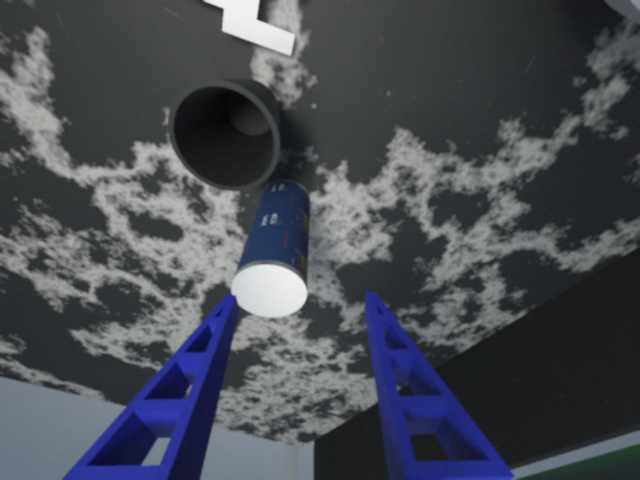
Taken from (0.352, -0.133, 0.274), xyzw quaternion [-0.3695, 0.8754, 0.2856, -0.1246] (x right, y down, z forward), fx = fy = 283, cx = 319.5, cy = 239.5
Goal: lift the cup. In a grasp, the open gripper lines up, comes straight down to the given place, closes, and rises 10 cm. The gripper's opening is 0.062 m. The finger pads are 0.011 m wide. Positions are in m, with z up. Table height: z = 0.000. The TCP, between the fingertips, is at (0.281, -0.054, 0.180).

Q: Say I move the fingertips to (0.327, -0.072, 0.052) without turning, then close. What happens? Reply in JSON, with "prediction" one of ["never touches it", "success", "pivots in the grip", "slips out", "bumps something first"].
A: {"prediction": "success"}

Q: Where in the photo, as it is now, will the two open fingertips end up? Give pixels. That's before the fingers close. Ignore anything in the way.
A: (241, 131) and (323, 129)

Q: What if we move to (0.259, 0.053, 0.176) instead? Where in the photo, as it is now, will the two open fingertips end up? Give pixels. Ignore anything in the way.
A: (172, 387) and (262, 386)

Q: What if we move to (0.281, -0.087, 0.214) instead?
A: (273, 332) and (453, 330)
